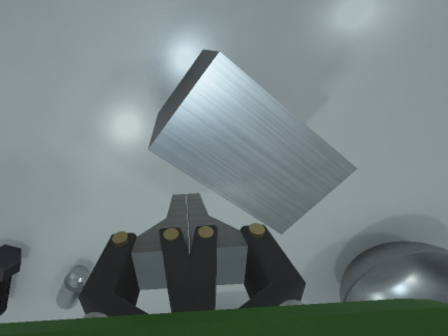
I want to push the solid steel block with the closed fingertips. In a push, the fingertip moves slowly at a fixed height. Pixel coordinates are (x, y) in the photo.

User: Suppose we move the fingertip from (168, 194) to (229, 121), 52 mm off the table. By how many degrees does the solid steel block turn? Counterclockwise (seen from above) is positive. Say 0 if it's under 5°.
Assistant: -38
